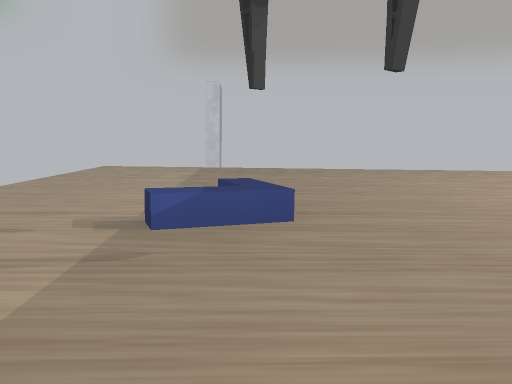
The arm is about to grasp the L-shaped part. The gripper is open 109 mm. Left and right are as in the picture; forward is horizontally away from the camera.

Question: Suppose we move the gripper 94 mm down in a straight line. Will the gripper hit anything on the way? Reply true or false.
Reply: true
